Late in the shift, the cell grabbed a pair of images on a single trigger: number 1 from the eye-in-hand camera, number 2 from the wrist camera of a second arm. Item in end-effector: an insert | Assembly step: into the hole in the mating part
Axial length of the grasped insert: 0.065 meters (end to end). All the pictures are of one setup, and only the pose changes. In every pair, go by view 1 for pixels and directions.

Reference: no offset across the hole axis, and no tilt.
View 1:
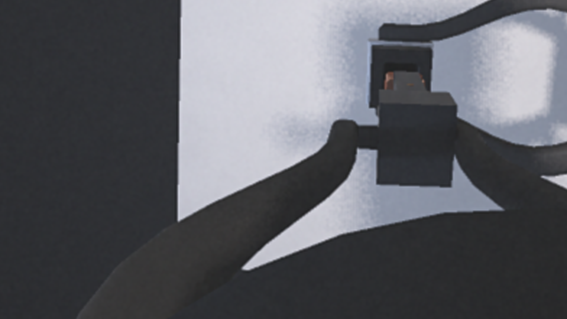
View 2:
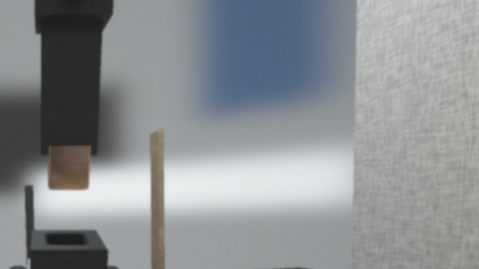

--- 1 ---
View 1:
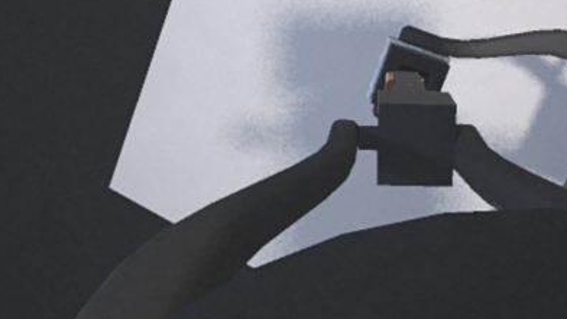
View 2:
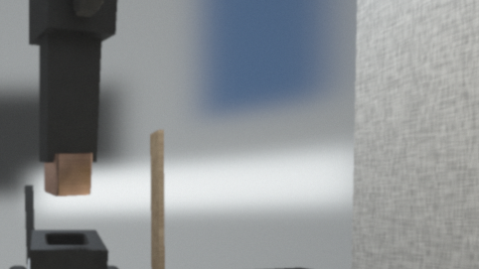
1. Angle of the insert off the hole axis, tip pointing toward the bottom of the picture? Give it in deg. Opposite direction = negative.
0

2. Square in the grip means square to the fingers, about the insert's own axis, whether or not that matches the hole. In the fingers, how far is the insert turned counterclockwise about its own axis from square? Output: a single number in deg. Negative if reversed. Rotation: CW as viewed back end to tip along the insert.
1
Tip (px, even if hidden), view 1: (403, 89)
